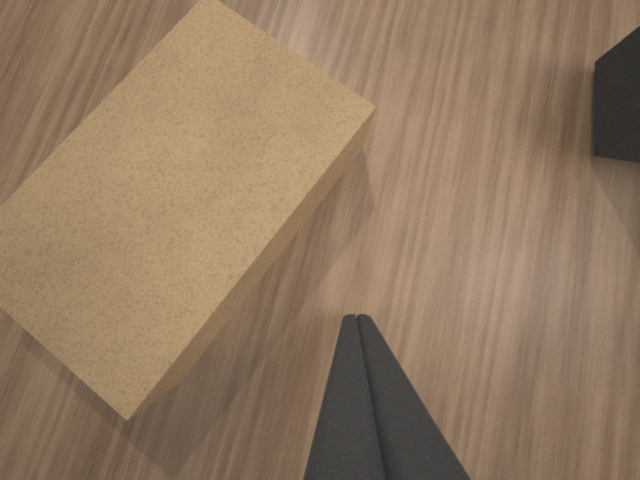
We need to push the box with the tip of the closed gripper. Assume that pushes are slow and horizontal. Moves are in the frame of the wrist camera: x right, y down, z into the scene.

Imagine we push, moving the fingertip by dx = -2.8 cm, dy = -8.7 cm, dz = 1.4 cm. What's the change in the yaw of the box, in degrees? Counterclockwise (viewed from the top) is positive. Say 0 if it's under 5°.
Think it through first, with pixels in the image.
The push goes from [356, 317] to [290, 115].
In the image, it goes mostly up.
The center of mass is at [192, 194].
The push's line passes right of the center of mass.
Pushing up, right of the center of mass, turns it counterclockwise.
Answer: 25
